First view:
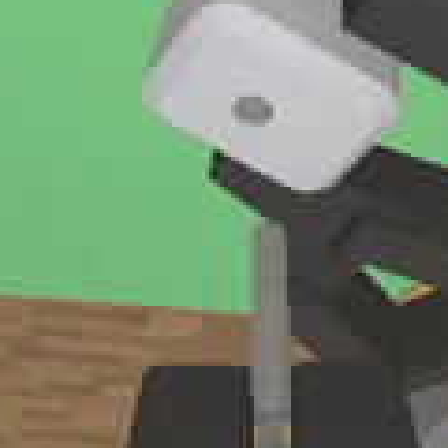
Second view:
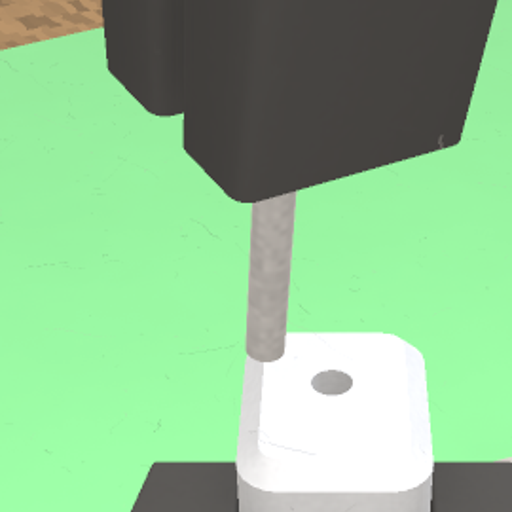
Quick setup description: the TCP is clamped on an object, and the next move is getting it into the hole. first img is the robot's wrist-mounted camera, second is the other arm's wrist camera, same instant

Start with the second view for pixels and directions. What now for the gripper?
Swing the object's tail end 5 degrees left and 5 degrees away from the camera, pivoting on its leading end. Shift the object 6.4 mm right and 6.8 mm away from the camera. Then push it straight in.
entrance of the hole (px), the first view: (252, 110)
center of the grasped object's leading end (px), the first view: (268, 231)
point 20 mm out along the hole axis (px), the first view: (228, 249)
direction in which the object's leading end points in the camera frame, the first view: [-0.01, -0.59, 0.81]
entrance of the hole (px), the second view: (332, 382)
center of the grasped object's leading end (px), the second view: (264, 352)
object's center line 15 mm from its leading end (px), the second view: (273, 216)
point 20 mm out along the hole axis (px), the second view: (331, 206)
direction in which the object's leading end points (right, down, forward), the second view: [-0.10, 0.69, 0.71]
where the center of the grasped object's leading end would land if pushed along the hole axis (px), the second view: (268, 426)
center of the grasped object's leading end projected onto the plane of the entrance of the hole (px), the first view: (276, 173)
